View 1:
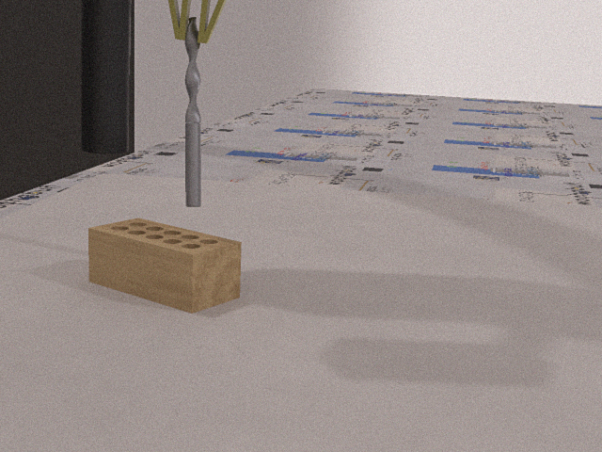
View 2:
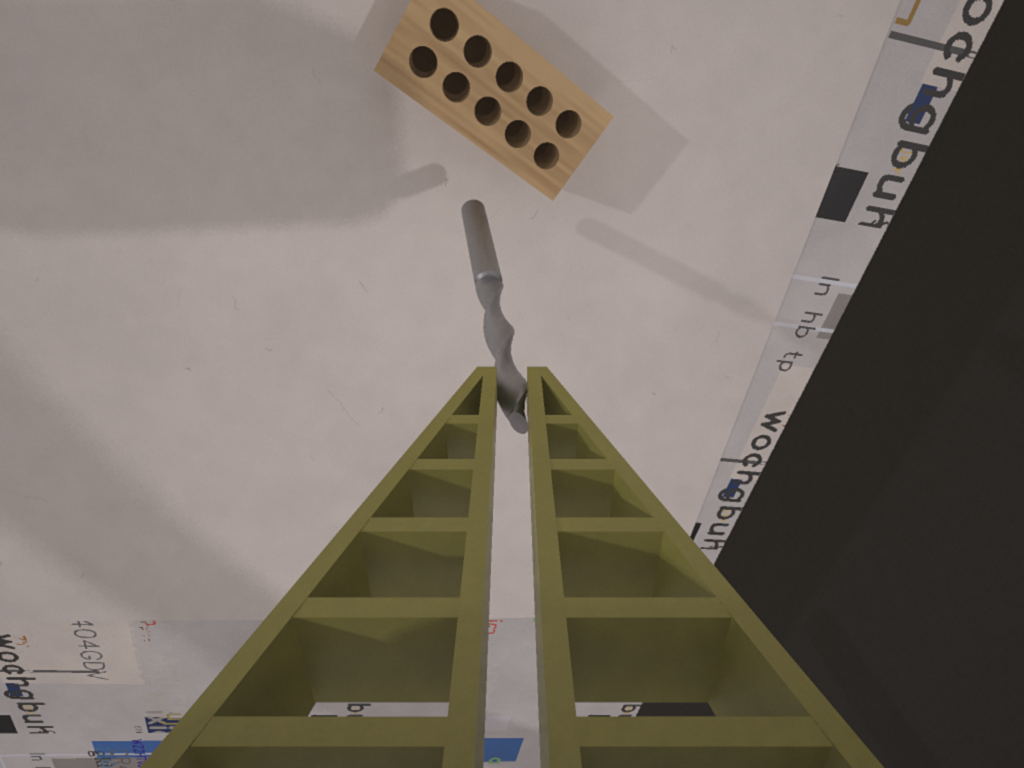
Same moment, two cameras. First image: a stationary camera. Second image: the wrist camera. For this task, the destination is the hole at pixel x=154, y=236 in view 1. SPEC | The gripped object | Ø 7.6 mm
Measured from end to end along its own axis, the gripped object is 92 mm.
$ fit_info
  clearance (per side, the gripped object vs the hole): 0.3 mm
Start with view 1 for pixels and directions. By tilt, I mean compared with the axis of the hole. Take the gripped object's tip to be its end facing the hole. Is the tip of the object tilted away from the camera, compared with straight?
No

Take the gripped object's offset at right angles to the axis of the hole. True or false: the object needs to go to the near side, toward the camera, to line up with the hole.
True

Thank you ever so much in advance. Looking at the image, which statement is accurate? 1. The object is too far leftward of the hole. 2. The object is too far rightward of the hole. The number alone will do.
2
